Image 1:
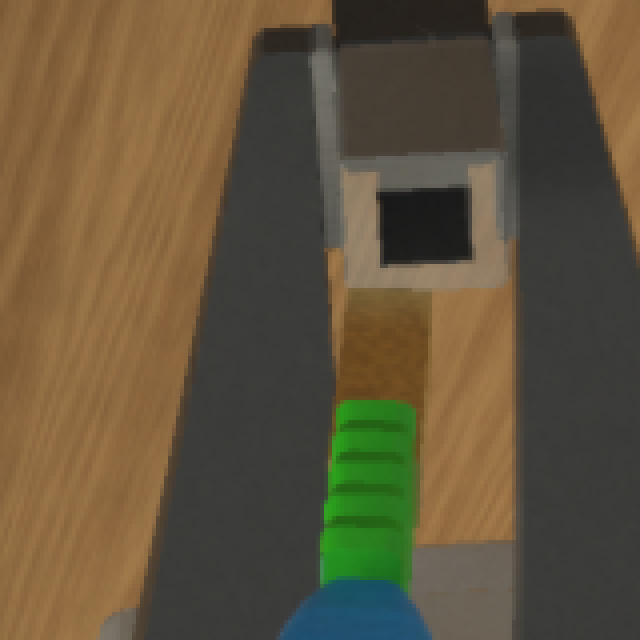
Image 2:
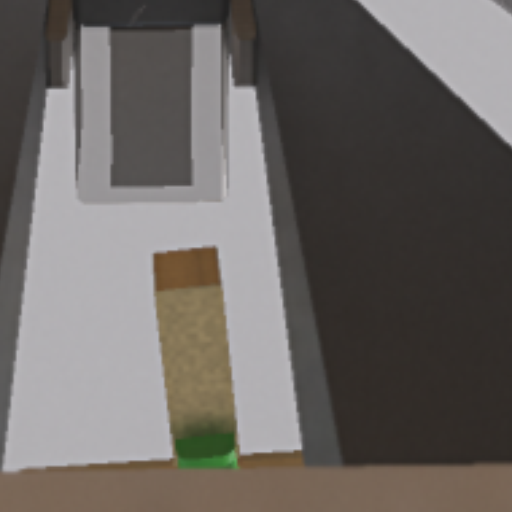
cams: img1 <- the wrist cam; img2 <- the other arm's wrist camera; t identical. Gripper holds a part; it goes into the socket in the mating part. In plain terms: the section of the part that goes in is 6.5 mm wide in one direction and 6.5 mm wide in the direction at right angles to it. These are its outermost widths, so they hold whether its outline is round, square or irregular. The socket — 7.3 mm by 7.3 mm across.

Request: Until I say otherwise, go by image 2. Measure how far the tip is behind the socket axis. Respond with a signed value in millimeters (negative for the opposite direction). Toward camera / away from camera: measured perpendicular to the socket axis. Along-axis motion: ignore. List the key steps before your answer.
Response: Image 2: tip at x=186, y=268, socket at x=151, y=163
Image 1: tip at x=390, y=319, socket at x=425, y=227
Let g be the gap along the axis, d the offset away from image 2's camera, and s the offset to the right in image 2
s ≈ 3.2 mm
In image 2 it looks 9.6 mm out along the axis: 0.85 g - 0.53 d + 0.01 s = 9.6
In image 1 it looks 6.9 mm out along the axis: 0.59 g - 0.81 d - 0.02 s = 6.9
Solving: g = 10.8 mm, d = -0.7 mm
Final answer: -0.7
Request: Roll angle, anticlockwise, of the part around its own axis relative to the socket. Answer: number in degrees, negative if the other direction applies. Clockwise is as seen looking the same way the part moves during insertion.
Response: -2
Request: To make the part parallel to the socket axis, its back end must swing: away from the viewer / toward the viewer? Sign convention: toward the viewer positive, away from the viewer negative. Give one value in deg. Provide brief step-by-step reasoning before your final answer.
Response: Tip at x=186, y=268
20 mm back along its center line: x=205, y=443
If it were straight, that would be at x=186, y=441
The difference has a component of 3.5 px toward the viewer
At about 7.39 px/mm, that's 3.5 / 7.39 = 0.5 mm
Its back end leans asin(0.5 / 20) = 1° that way, so its tip points away from the viewer
Final answer: -1
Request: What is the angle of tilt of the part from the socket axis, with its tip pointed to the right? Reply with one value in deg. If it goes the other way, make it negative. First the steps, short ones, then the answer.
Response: Tip at x=186, y=268
20 mm back along its center line: x=205, y=443
If it were straight, that would be at x=186, y=441
The difference has a component of 19.5 px to the right
At about 10.07 px/mm, that's 19.5 / 10.07 = 1.9 mm
Its back end leans asin(1.9 / 20) = 5° that way, so its tip points to the left
Final answer: -5
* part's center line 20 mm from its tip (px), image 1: x=373, y=499
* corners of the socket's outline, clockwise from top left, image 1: x=378, y=192, x=469, y=187, x=471, y=260, x=382, y=265
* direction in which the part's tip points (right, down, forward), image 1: [0.09, -0.68, 0.73]
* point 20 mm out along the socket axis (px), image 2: x=152, y=343
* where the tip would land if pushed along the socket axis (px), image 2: x=186, y=167
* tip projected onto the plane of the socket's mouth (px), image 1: x=385, y=235
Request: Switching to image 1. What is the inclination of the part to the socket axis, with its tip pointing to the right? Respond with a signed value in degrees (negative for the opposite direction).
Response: +6
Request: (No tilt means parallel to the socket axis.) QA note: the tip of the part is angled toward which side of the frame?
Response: Right
